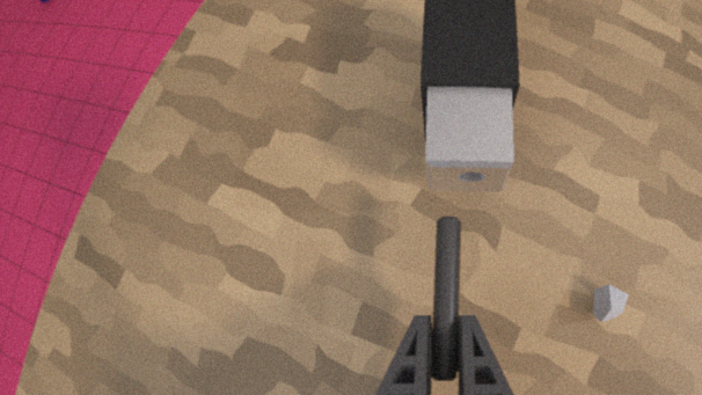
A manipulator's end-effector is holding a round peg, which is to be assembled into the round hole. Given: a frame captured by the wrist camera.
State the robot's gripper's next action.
Shift the round peg 6.9 mm right and 8.8 mm closer to the camera. Then push it straight in.

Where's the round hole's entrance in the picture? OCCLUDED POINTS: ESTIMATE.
(471, 176)

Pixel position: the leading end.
(449, 218)

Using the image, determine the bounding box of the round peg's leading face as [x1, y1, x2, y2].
[440, 216, 458, 221]

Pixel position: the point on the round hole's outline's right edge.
(485, 177)

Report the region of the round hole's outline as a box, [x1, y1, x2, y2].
[457, 172, 485, 181]

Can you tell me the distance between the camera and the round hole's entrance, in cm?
15.3 cm

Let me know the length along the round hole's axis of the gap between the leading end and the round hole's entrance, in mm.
10.9 mm

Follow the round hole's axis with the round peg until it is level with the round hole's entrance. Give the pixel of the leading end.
(449, 185)
